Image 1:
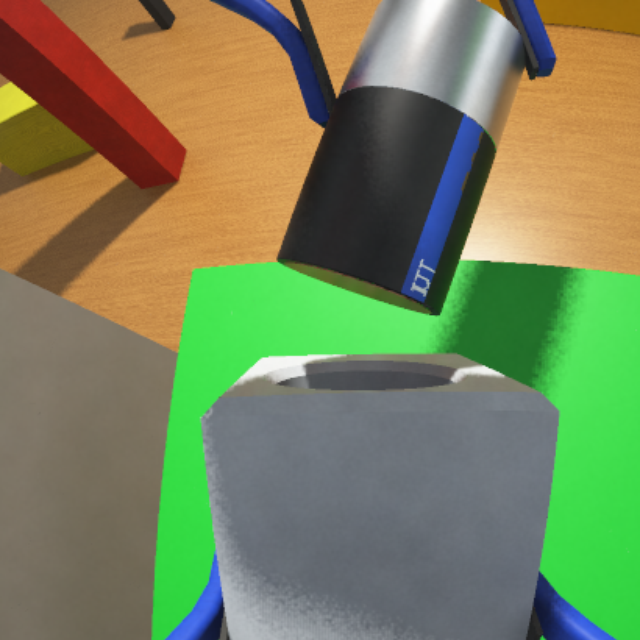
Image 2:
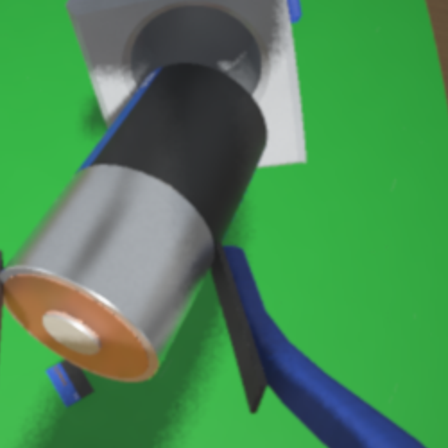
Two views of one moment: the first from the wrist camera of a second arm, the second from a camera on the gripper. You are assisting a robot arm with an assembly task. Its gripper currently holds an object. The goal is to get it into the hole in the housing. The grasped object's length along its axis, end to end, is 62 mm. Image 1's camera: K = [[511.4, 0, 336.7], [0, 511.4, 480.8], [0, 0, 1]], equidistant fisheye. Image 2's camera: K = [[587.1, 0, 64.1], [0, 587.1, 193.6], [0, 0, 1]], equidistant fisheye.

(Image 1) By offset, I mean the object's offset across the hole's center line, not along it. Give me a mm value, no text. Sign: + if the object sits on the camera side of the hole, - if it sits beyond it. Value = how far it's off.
-5

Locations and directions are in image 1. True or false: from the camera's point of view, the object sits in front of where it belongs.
False

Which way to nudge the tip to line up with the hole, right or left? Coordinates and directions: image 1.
right

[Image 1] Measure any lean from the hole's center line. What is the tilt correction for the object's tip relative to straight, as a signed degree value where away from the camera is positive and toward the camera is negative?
+4°

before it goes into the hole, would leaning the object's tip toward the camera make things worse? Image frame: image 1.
yes
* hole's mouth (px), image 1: [365, 372]
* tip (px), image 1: [357, 288]
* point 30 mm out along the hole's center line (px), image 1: [362, 211]
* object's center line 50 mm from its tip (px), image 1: [436, 73]
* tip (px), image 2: [201, 121]
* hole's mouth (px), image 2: [195, 70]
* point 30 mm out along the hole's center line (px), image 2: [191, 137]
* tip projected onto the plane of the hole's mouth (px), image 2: [202, 87]
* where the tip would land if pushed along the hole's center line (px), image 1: [359, 368]

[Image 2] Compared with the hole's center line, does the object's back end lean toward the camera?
no

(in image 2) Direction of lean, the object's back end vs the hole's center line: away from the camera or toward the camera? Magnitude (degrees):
away, 7 deg

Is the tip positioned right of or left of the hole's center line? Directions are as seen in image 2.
right

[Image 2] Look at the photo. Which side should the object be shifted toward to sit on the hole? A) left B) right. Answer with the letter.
A
